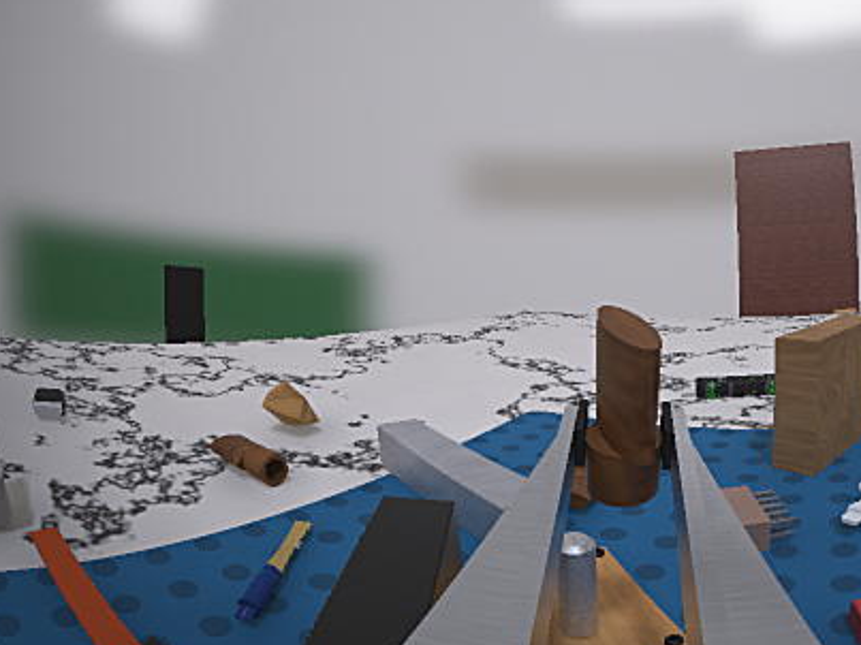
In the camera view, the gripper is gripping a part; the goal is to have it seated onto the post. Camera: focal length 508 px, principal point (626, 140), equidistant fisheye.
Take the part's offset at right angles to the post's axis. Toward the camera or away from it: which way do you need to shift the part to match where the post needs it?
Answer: Away
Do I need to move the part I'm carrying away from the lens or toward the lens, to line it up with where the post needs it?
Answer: I need to move it away from the lens.
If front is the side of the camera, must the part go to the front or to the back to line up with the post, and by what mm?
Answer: To the back, 13.6 mm.
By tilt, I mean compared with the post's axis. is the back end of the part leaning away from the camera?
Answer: no
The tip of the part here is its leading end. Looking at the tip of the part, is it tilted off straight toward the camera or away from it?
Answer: Away
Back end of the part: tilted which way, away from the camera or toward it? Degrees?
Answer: Toward the camera, 15°
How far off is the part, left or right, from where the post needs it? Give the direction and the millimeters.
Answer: 15.1 mm right
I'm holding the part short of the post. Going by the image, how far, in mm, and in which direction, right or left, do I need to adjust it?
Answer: 15.1 mm, left
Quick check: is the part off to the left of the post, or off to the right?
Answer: It's off to the right.
